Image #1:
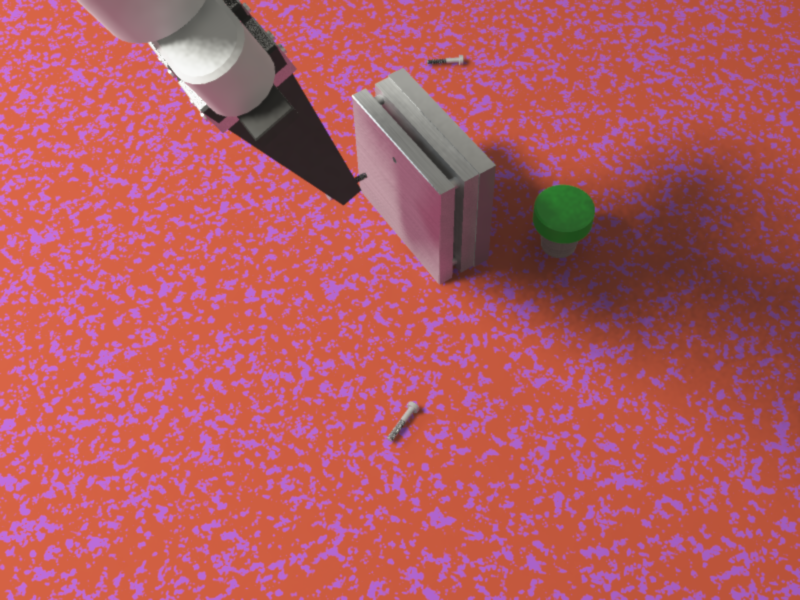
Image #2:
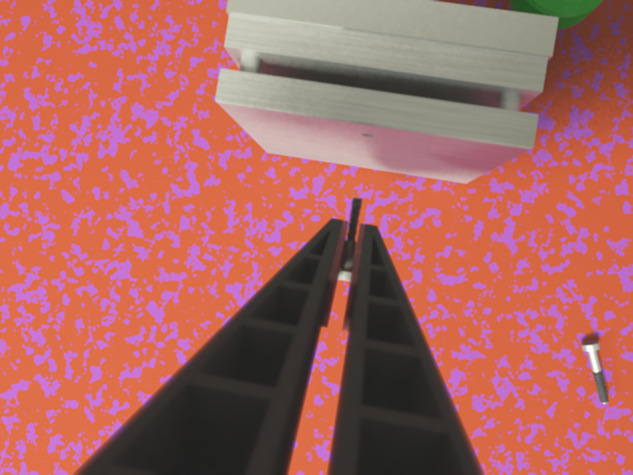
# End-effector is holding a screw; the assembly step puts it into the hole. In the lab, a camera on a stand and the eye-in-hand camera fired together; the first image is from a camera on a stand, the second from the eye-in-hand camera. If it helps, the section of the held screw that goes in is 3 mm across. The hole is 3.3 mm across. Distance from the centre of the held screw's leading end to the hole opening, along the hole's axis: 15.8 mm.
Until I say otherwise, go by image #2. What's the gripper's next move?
It's lined up and straight, so push it straight in.
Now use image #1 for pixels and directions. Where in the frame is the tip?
[365, 175]
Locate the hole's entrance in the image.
[394, 160]
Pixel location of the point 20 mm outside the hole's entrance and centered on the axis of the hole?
[358, 179]
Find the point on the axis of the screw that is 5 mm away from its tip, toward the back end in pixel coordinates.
[356, 179]
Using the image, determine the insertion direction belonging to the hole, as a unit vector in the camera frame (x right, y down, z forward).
[0.83, -0.47, 0.29]
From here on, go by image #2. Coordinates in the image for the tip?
[357, 197]
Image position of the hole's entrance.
[367, 135]
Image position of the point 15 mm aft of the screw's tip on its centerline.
[348, 257]
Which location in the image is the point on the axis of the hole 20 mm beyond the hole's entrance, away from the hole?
[354, 214]
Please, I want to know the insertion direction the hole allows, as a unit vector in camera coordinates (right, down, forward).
[0.16, -0.99, 0.00]
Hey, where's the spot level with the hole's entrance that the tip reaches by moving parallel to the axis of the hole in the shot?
[367, 135]
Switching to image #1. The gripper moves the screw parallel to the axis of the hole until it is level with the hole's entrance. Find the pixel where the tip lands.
[394, 160]
